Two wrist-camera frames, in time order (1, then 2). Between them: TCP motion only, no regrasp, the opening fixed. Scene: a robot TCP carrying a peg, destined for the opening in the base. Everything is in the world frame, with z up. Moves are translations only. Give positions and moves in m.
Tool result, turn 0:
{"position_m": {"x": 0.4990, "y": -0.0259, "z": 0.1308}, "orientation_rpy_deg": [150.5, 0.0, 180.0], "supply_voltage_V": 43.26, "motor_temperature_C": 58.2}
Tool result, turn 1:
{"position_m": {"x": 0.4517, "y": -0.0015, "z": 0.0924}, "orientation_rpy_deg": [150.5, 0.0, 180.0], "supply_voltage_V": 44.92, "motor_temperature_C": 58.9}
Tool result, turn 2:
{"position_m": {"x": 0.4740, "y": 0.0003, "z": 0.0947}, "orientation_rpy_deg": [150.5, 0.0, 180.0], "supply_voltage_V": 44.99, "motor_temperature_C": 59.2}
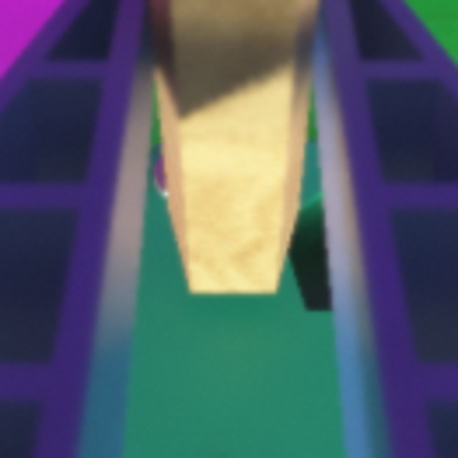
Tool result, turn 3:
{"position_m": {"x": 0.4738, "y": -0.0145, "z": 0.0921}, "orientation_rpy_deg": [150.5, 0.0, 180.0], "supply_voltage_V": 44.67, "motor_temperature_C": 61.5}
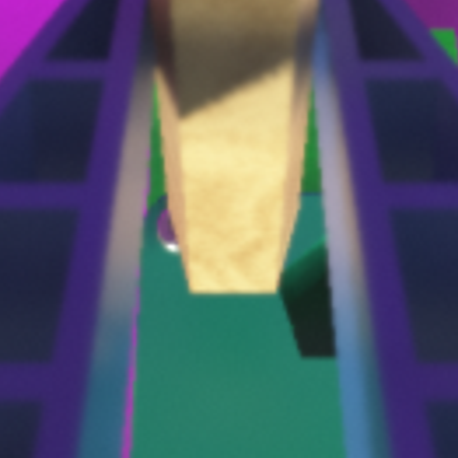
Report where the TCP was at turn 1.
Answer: {"x": 0.4517, "y": -0.0015, "z": 0.0924}

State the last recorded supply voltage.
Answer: 44.67 V

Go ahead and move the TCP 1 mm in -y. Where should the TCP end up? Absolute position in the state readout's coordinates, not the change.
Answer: {"x": 0.4738, "y": -0.0155, "z": 0.0921}
